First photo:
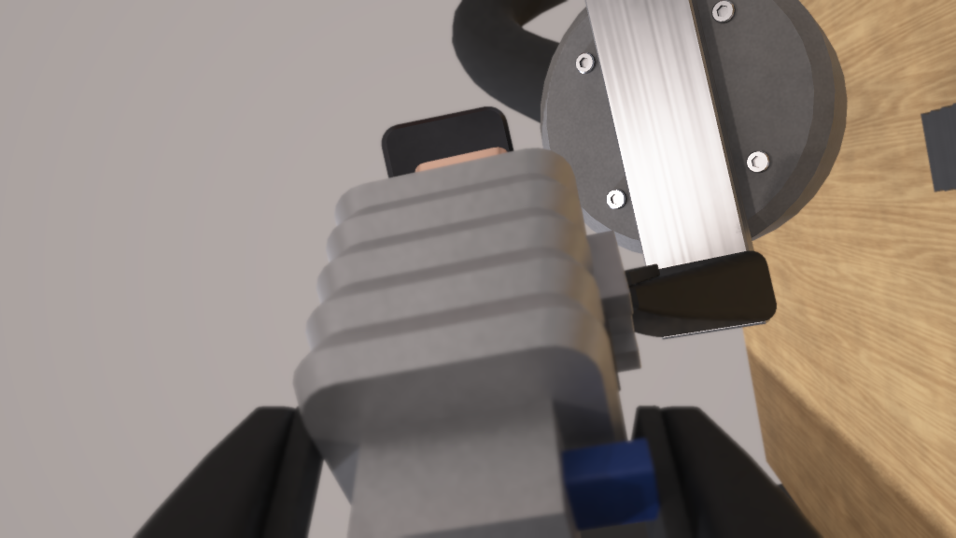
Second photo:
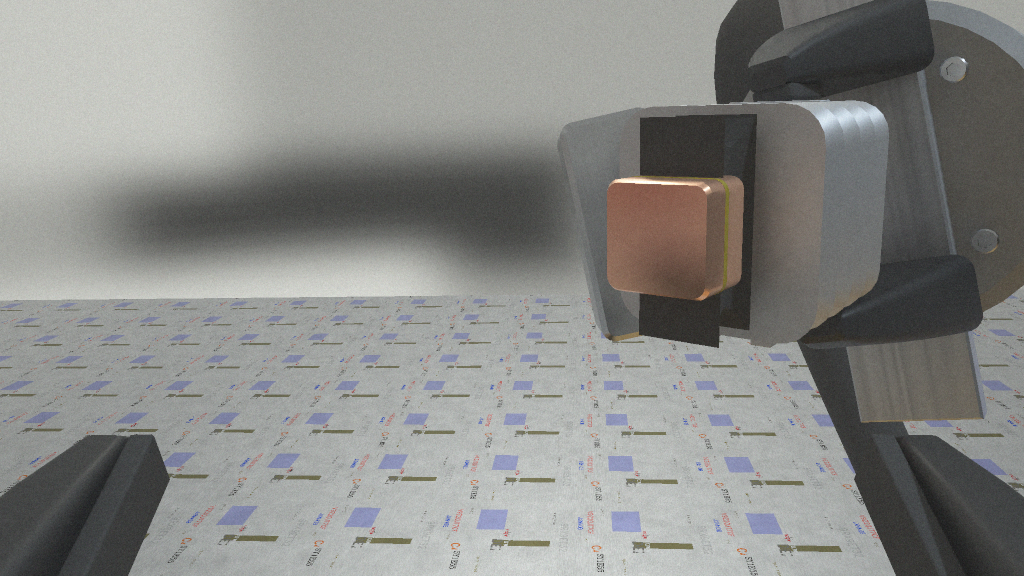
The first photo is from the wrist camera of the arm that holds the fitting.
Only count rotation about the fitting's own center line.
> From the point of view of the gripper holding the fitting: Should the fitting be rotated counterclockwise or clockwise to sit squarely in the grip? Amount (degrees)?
Clockwise, 14°
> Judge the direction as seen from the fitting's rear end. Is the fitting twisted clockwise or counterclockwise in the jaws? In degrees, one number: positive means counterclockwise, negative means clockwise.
14
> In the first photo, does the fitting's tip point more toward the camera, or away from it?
Away
